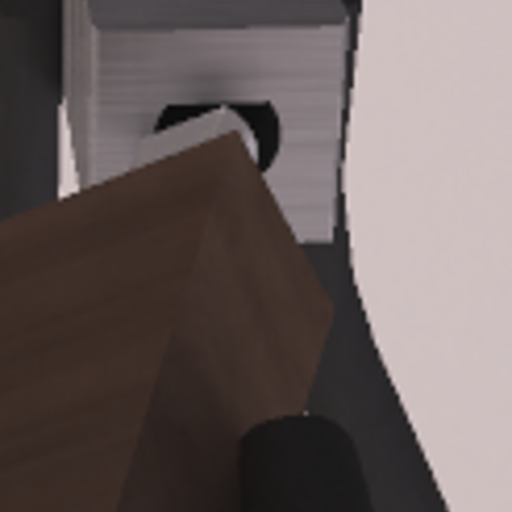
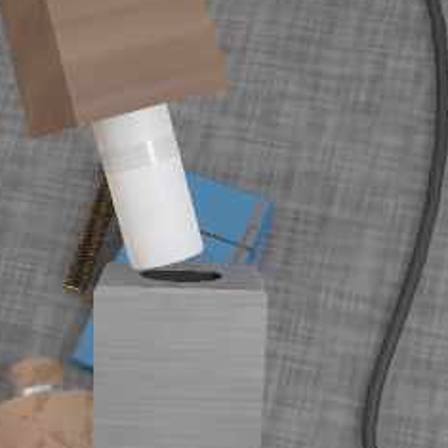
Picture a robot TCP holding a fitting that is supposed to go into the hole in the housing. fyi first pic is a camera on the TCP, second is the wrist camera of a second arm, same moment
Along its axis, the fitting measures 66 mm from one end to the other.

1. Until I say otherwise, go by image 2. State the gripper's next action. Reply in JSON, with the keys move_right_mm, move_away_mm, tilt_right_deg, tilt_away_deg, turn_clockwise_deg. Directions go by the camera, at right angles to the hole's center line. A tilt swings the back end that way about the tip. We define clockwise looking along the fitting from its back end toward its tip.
{"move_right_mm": 1.3, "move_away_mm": -0.1, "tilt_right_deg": 16, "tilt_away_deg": 0, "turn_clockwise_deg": 29}

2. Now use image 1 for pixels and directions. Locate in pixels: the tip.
(198, 149)

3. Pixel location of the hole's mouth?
(216, 138)

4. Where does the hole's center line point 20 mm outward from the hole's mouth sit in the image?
(268, 316)

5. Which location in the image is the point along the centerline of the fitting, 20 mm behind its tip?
(139, 326)

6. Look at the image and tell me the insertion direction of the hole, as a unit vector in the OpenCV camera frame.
[-0.08, -0.48, 0.87]

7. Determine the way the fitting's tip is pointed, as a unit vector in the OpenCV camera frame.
[0.20, -0.47, 0.86]

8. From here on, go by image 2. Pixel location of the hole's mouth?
(181, 274)

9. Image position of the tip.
(167, 259)

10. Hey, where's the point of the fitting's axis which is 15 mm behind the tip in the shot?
(125, 102)

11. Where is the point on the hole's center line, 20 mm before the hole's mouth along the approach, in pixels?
(186, 57)

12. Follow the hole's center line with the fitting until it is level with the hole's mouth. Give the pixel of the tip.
(167, 274)

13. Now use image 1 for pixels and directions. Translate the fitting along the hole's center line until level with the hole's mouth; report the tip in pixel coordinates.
(195, 137)
